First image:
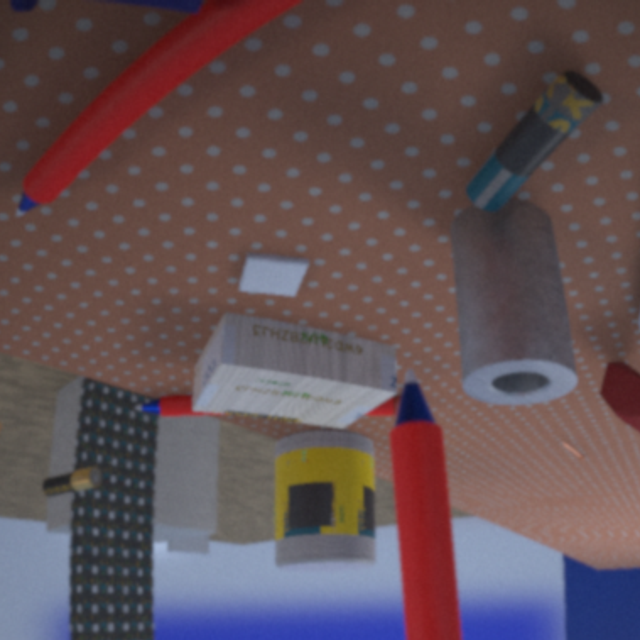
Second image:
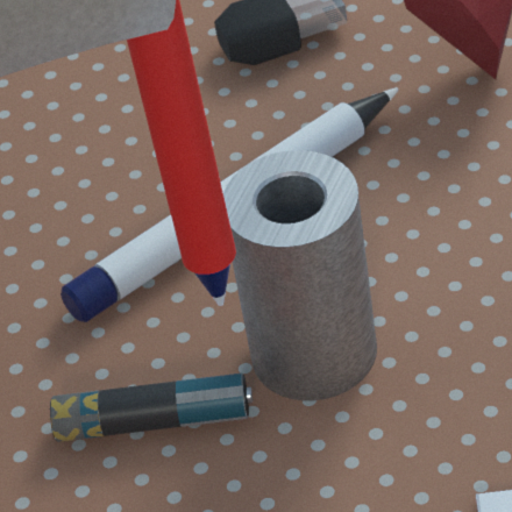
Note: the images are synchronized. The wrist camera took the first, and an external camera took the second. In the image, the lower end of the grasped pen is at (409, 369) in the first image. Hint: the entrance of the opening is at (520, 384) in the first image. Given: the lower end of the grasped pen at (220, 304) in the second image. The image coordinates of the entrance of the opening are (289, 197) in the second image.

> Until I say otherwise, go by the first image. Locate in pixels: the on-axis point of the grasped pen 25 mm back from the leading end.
(421, 486)
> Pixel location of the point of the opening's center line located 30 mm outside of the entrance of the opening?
(529, 496)
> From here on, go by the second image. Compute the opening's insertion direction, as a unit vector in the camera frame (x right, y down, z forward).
[0.06, 0.72, 0.69]
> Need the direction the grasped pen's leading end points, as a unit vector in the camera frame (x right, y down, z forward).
[0.09, 0.75, 0.65]
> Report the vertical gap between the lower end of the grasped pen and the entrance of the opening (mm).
9
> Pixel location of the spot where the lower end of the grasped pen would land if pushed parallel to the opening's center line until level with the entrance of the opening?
(226, 332)
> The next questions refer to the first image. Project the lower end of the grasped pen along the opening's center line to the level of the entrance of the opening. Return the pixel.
(408, 333)
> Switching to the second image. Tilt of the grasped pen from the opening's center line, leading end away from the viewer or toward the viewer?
Toward
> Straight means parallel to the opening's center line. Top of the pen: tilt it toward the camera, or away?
Toward
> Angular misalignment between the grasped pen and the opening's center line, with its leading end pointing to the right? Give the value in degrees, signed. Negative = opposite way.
1
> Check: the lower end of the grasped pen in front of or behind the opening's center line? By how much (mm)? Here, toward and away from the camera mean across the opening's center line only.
36 mm in front
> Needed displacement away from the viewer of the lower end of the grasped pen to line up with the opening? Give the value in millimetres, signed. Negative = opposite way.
36
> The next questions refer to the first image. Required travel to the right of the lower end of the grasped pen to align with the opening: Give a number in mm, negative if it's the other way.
25
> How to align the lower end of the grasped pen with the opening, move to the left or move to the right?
Right
